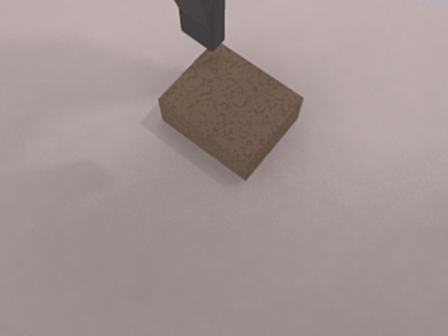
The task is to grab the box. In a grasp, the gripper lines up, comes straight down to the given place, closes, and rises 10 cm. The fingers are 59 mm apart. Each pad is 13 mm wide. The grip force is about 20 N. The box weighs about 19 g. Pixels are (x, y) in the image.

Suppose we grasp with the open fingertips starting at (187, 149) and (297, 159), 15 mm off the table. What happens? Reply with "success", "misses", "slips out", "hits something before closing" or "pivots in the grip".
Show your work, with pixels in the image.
Way in: clear.
The fingers overlap it by 10 mm from their tips.
They meet a corner or a slope.
That's too steep for friction to hold.
Answer: slips out
